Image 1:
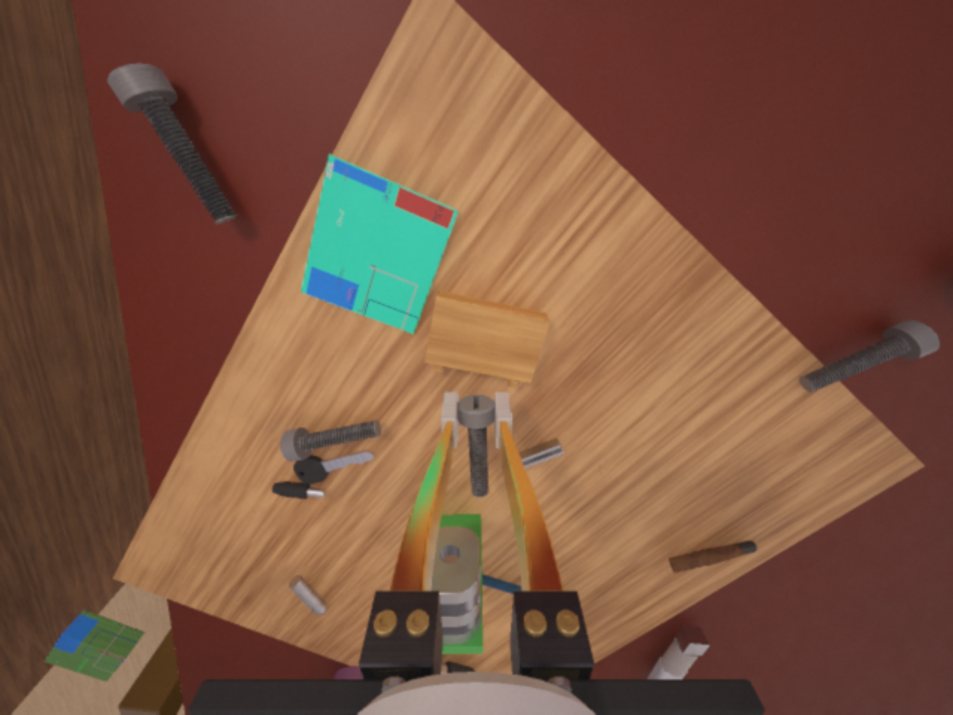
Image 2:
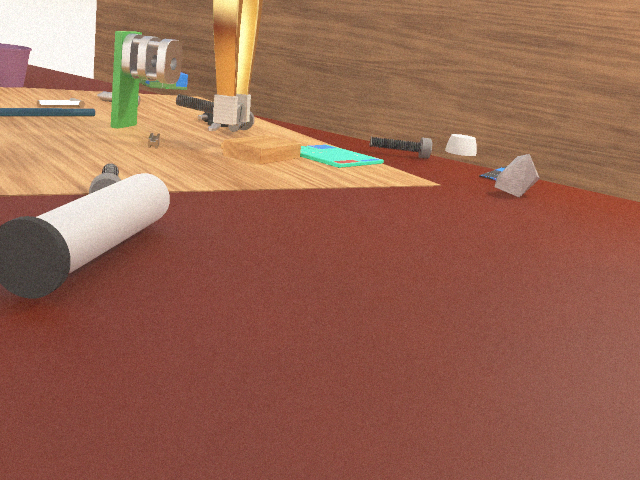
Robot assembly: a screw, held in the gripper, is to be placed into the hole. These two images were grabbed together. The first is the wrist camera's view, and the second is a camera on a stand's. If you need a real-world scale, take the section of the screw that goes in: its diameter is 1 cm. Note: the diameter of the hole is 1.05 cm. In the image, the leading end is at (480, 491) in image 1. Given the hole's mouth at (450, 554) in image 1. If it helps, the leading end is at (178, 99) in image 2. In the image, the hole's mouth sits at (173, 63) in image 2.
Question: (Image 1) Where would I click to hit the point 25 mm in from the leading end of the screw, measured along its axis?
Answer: (478, 454)

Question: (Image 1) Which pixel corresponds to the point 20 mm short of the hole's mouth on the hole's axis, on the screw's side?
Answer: (448, 526)

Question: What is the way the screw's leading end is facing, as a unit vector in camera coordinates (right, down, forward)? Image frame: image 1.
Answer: [0.04, 0.92, 0.38]

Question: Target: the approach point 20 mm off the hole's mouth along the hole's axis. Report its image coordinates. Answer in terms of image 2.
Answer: (194, 67)

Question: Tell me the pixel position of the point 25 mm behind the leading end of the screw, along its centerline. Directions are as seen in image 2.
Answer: (205, 106)

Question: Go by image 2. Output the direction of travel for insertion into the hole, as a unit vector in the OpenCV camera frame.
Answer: [-0.94, -0.20, 0.26]

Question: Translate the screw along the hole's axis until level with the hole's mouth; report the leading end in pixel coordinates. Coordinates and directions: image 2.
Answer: (162, 96)

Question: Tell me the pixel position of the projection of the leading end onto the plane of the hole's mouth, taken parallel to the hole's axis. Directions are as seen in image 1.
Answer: (480, 510)

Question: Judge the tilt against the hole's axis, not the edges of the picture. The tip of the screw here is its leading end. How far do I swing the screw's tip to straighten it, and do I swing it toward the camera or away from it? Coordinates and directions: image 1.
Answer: 3.4°, away from the camera

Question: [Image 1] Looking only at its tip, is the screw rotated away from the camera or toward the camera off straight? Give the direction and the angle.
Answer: Toward the camera, 3.4°

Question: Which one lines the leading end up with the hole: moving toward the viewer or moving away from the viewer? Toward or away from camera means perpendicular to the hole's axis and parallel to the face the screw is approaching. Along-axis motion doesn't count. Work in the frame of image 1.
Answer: Toward

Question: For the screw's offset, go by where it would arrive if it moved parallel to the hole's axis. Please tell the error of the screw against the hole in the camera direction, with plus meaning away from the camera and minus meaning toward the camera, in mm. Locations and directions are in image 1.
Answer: +26.0 mm

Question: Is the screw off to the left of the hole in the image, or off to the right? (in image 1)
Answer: It's off to the right.

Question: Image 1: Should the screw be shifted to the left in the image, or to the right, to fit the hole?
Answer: It should be shifted to the left.

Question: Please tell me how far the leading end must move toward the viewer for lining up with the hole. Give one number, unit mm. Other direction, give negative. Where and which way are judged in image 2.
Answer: -12.4

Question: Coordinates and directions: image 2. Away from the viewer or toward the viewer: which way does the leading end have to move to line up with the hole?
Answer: Away
